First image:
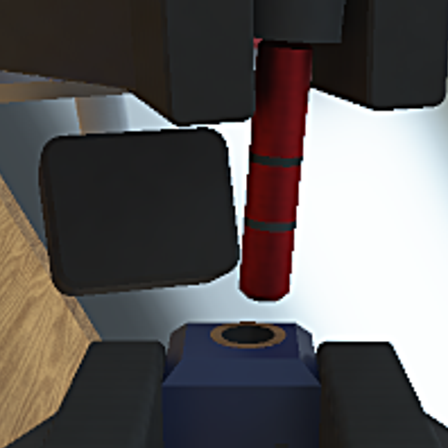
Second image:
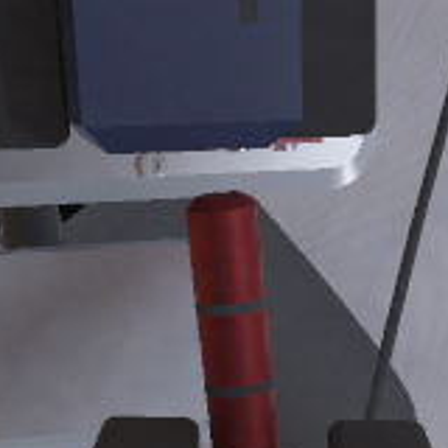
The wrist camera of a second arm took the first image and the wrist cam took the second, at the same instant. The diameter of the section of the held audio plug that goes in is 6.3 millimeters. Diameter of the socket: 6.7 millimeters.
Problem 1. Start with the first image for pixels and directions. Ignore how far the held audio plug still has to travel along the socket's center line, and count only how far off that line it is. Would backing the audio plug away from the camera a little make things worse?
Yes
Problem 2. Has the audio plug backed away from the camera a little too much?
Yes
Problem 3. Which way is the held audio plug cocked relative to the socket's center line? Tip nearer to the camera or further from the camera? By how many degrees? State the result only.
Nearer, 1°
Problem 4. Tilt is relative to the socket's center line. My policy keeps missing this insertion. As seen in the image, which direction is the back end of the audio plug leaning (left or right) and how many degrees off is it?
Right, 4 degrees
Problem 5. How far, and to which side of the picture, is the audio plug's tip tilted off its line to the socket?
4° to the left
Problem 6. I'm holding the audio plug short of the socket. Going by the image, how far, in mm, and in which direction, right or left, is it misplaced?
1.9 mm, right
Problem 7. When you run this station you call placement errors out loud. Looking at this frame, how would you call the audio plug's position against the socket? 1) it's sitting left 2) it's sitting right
2
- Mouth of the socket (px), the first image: (248, 334)
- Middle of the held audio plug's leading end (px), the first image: (263, 296)
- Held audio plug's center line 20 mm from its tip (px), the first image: (278, 130)
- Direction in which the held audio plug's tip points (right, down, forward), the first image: [-0.07, 0.89, 0.44]
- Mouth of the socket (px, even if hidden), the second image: (188, 146)
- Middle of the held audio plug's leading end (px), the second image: (219, 195)
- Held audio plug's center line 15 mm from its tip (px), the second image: (236, 361)
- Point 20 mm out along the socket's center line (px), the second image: (197, 368)
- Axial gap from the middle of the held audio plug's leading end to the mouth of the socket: 3.9 mm
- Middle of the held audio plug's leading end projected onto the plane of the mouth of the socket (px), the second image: (217, 148)
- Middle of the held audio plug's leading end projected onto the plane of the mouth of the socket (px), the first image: (263, 326)
